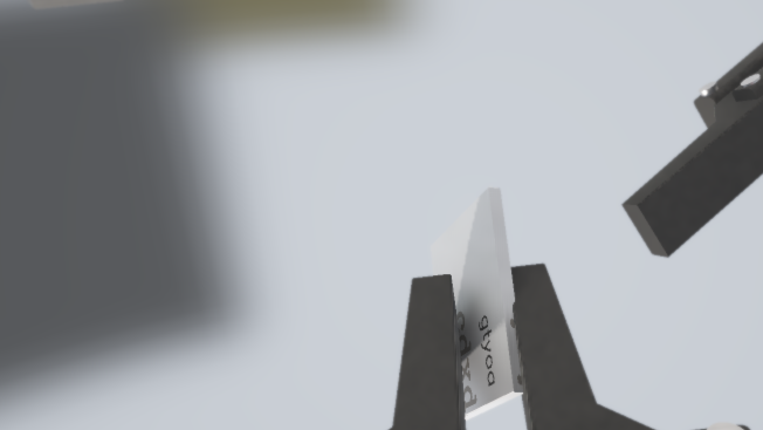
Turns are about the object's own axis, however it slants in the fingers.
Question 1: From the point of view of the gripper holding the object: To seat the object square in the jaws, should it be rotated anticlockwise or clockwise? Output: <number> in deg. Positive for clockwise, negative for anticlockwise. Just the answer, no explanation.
-28

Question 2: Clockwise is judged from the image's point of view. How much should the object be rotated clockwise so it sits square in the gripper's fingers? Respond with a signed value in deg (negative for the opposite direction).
-28

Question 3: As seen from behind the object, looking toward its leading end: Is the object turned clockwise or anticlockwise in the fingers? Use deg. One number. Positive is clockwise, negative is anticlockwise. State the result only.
28

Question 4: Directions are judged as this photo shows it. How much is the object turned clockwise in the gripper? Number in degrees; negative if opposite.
28
